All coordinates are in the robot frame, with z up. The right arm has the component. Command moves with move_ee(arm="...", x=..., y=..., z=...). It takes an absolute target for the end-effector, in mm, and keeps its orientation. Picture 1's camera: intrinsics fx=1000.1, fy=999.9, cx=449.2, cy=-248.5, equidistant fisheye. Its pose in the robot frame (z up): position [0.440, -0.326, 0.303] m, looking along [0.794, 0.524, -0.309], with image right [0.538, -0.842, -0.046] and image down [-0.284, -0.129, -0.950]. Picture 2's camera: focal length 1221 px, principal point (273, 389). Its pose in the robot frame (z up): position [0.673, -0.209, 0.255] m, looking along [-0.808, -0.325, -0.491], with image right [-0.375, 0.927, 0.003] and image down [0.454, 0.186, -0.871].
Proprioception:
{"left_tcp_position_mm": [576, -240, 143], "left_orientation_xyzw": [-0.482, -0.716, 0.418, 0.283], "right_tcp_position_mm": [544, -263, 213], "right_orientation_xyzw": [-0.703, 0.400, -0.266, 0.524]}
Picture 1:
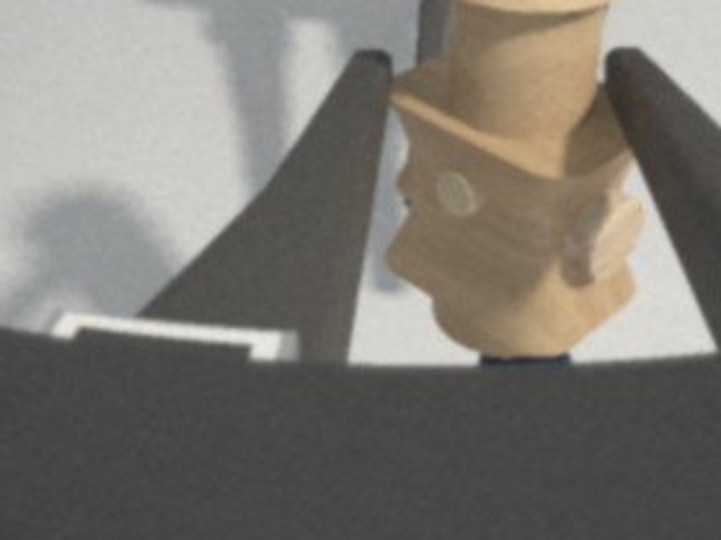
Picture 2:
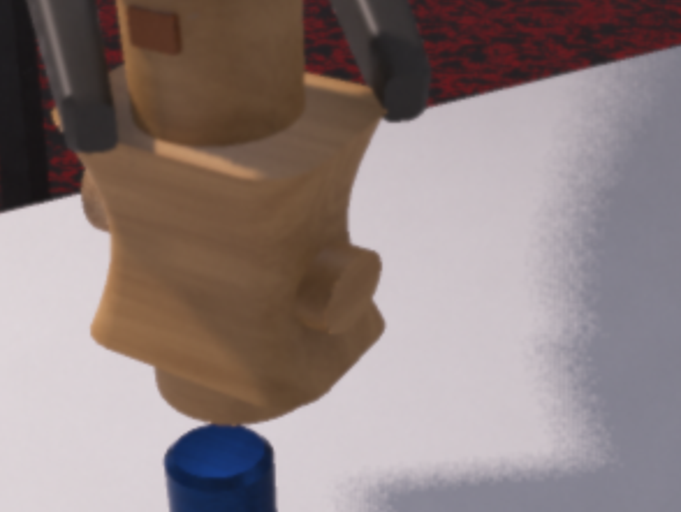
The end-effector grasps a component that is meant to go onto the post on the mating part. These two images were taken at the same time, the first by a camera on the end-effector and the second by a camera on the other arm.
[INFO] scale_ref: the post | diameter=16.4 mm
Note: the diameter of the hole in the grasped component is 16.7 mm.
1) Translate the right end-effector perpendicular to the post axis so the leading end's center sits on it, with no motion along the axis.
move_ee(arm="right", x=546, y=-266, z=213)
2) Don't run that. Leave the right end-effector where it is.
move_ee(arm="right", x=544, y=-263, z=213)
